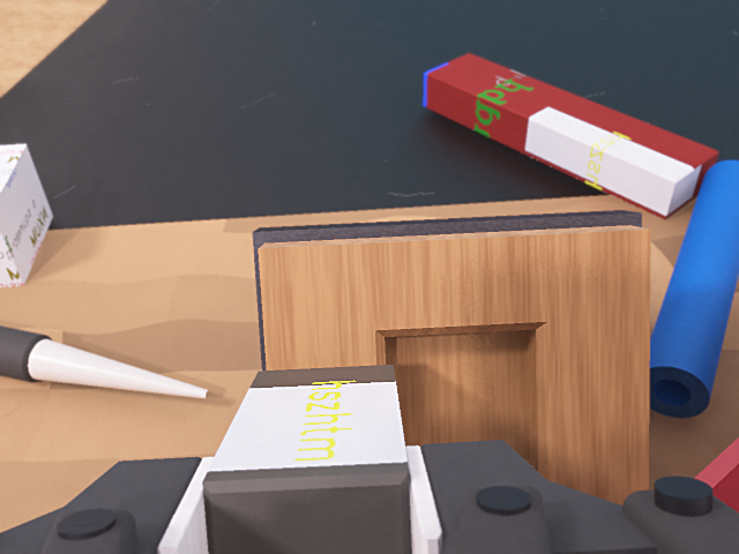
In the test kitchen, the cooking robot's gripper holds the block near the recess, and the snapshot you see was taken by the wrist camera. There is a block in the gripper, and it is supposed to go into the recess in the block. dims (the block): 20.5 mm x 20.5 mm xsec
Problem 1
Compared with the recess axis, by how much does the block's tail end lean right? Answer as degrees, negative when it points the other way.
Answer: -1
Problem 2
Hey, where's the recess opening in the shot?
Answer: (463, 409)
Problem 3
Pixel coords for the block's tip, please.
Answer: (329, 430)
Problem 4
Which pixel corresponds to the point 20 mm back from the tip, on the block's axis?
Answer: (322, 485)
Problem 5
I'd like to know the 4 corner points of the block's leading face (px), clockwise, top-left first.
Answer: (265, 374), (387, 368), (392, 484), (273, 489)
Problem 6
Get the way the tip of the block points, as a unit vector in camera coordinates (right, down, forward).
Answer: [-0.01, -0.15, 0.99]
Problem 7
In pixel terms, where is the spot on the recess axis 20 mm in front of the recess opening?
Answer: (484, 455)
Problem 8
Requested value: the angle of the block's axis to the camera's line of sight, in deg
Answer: 21°
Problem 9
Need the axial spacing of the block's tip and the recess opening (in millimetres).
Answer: 8.8 mm
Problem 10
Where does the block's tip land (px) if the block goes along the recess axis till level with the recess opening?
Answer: (331, 411)
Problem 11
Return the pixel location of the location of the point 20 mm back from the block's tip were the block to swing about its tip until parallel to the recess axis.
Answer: (324, 484)
